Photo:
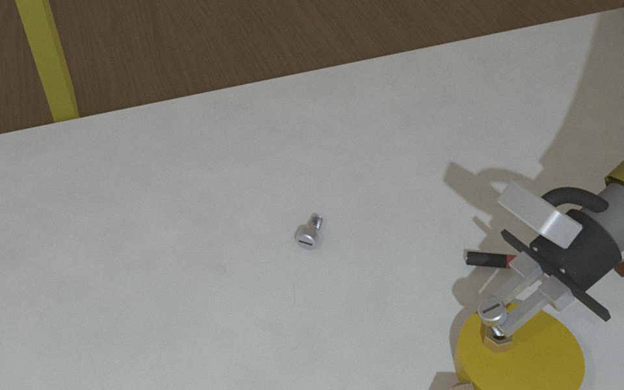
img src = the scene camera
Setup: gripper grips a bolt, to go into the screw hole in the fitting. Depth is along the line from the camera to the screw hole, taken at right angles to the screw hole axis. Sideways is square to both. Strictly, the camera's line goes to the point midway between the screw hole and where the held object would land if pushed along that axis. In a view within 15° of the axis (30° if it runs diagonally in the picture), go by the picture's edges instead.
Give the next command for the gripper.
Swing the bolt's top 19 deg right and 12 deg to the far side, pivoting on its tip. Then slide it straight in.
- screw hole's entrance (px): x=499, y=333
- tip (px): x=500, y=330
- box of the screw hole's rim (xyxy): [491, 327, 506, 339]
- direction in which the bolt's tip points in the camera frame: [0.38, 0.63, 0.68]
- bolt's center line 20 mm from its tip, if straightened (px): x=504, y=316
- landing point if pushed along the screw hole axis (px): x=499, y=332
